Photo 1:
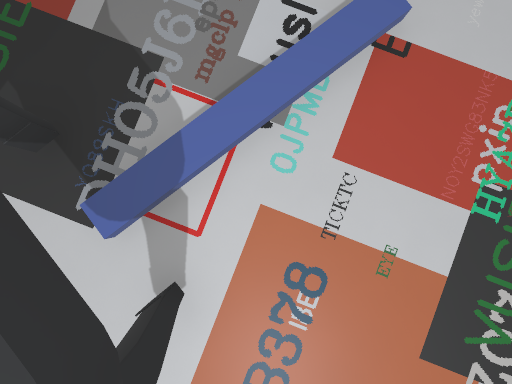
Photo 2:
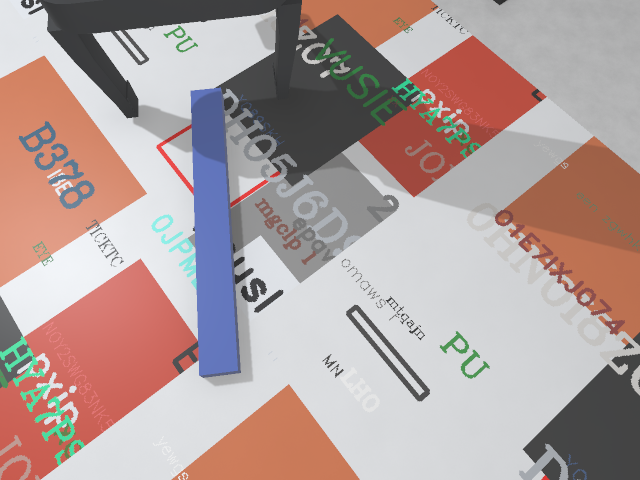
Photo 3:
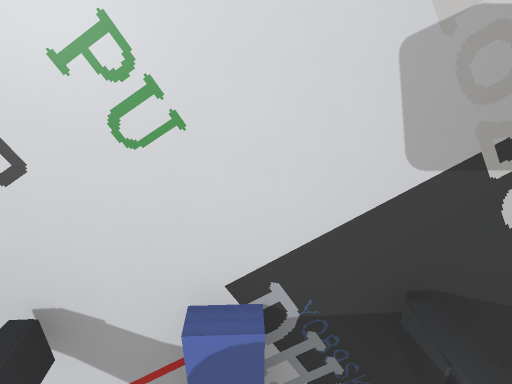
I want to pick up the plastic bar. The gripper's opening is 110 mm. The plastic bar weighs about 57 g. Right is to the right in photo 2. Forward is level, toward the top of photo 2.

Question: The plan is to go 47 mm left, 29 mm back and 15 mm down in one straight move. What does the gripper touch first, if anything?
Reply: The table
